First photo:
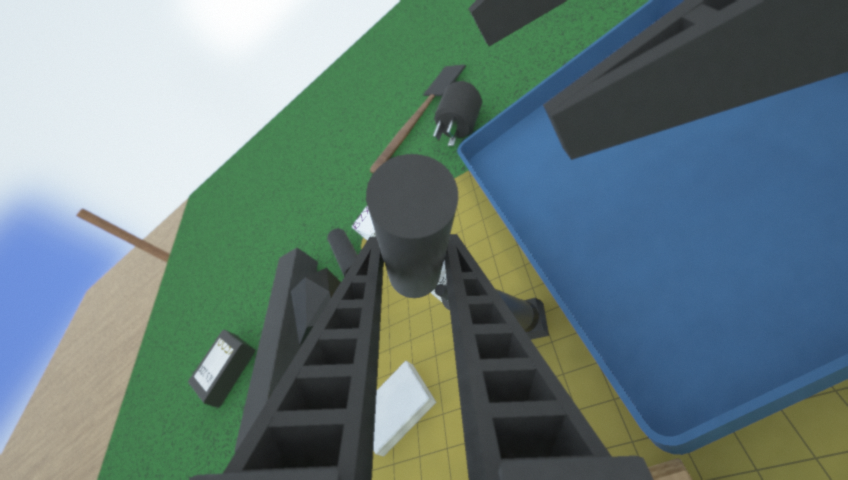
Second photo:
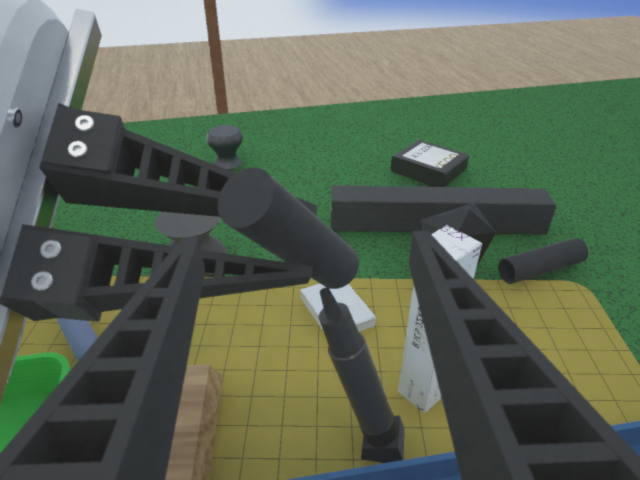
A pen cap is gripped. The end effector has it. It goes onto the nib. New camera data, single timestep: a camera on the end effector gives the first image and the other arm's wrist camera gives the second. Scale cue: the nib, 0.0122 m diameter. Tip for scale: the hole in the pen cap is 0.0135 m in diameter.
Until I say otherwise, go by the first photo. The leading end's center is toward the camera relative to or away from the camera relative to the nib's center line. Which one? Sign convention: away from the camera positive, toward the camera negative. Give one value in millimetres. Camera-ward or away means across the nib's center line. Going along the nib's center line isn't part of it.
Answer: 6.7
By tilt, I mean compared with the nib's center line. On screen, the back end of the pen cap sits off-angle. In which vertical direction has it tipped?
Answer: Up
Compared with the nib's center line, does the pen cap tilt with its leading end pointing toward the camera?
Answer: No
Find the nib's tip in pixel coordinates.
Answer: x=439, y=289
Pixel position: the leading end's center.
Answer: x=414, y=272
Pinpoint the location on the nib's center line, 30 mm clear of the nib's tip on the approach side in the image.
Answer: x=377, y=270
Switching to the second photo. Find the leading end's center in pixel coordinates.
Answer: x=337, y=266
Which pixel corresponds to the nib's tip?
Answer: x=324, y=290
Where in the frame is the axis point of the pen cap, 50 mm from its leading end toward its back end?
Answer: x=257, y=206
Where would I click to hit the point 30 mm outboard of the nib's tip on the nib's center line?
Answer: x=294, y=216
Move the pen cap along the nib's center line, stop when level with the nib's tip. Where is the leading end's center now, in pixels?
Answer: x=342, y=280
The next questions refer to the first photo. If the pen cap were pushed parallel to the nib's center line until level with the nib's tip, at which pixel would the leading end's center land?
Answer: x=425, y=276
